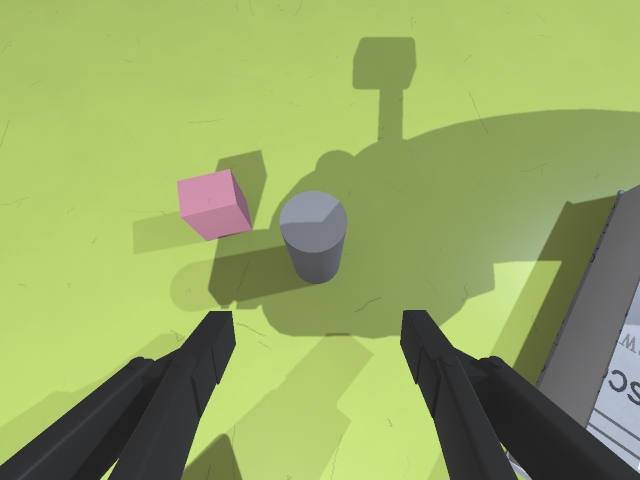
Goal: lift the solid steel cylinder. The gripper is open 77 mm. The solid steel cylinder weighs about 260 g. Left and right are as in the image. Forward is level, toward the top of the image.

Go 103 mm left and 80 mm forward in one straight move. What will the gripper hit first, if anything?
The solid steel cylinder
